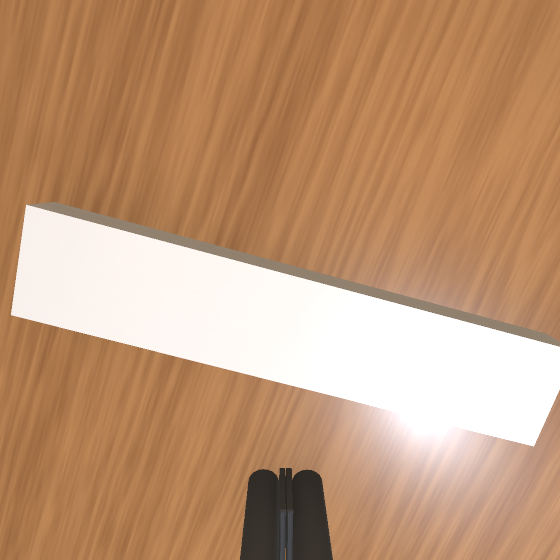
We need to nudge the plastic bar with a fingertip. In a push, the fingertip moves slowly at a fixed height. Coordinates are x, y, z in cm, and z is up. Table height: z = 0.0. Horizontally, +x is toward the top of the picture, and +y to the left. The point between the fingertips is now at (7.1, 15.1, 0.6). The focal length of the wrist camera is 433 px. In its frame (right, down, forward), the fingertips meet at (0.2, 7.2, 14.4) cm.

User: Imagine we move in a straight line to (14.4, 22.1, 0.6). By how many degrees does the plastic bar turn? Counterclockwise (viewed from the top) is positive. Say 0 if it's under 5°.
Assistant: -11
